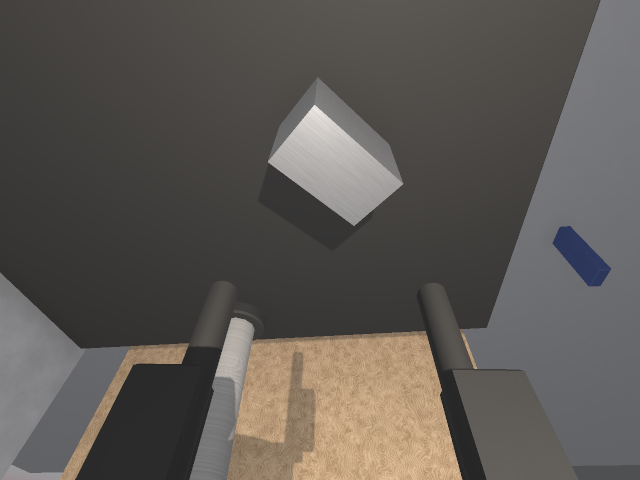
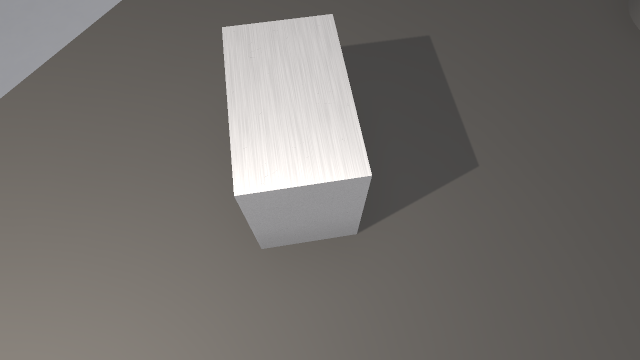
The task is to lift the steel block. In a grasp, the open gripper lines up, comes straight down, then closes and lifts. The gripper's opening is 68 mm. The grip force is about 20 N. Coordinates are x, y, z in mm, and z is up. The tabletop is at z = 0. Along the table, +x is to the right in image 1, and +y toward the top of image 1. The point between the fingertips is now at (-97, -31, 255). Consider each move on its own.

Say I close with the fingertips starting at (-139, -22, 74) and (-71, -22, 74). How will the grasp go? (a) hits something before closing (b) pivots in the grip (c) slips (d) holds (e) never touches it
c

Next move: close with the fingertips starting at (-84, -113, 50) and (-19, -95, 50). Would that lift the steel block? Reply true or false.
false

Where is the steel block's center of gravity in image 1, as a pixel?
(335, 152)

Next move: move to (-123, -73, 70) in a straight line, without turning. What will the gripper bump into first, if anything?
The steel block

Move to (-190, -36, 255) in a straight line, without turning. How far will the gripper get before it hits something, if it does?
All the way
